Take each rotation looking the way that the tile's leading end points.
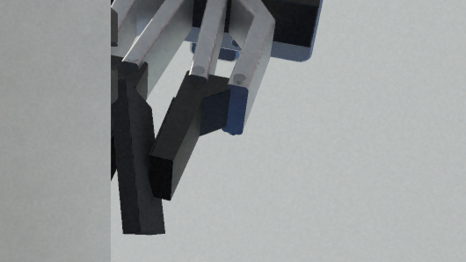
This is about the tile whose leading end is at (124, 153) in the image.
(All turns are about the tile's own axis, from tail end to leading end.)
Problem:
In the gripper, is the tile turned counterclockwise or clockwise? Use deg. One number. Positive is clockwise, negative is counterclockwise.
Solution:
19.8
